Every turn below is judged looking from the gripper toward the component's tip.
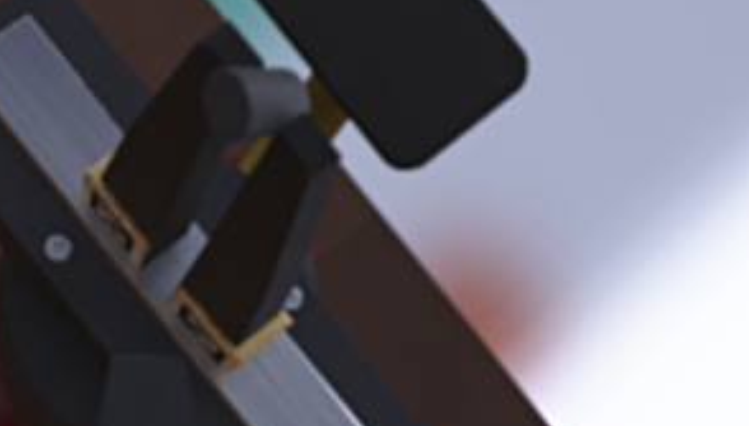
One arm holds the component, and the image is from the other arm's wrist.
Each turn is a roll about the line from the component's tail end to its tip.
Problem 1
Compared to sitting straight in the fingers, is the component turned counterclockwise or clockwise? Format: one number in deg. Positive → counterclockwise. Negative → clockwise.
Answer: +28
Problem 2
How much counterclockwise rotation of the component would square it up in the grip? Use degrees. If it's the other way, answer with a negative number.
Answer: -28
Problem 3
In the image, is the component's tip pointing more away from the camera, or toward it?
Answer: Toward
